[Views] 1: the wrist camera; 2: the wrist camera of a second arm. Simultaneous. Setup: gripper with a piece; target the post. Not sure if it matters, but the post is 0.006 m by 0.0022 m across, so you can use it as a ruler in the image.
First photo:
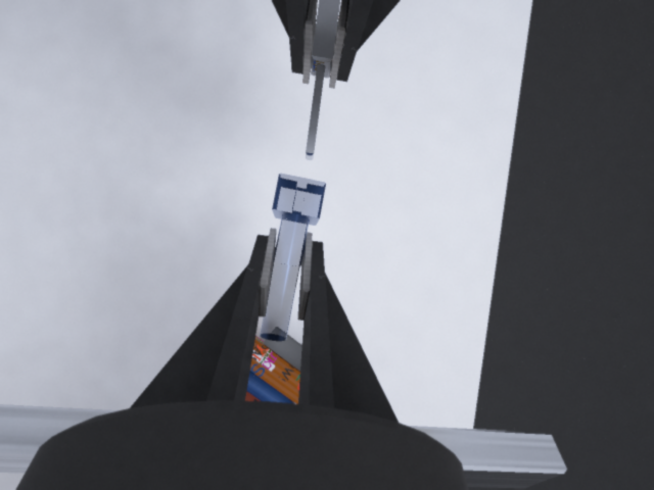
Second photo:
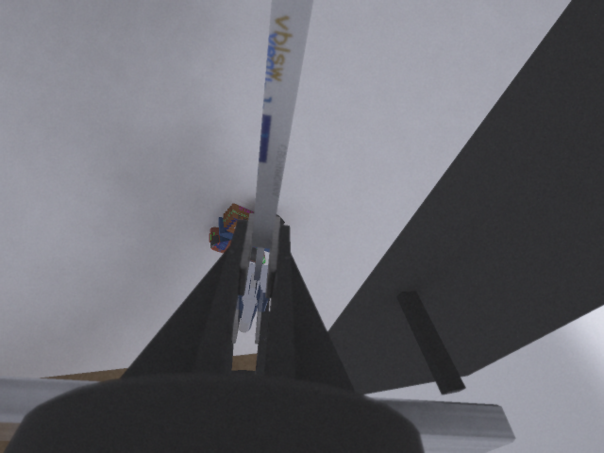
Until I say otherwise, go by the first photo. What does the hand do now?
Swing the piece's tail end 3 degrees to the right and 4 degrees further from the camera, pivoting on its leading end. Shift the piece 0.9 mm to the right and 0.7 mm nearer to the camera. Then push it straight on.
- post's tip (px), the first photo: (309, 158)
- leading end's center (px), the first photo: (302, 184)
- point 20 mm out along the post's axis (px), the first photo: (299, 233)
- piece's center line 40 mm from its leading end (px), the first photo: (273, 336)
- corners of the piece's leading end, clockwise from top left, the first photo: (278, 172), (326, 182), (321, 195), (281, 187)
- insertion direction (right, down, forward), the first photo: [0.13, -0.99, 0.00]
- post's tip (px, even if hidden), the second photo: (257, 273)
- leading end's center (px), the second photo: (254, 280)
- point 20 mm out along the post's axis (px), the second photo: (254, 296)
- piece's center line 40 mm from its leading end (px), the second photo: (244, 324)
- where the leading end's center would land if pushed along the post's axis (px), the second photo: (255, 271)
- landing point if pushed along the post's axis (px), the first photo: (305, 158)
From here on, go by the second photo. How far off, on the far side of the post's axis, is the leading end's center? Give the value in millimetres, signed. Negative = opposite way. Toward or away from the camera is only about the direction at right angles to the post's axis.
0.7
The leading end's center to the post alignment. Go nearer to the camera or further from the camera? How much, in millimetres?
nearer, 0.7 mm
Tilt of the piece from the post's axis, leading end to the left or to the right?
right
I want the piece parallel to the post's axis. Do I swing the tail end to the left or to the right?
right
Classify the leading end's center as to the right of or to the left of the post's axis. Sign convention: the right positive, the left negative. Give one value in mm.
-1.0
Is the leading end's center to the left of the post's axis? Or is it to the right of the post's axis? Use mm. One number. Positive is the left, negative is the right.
1.0
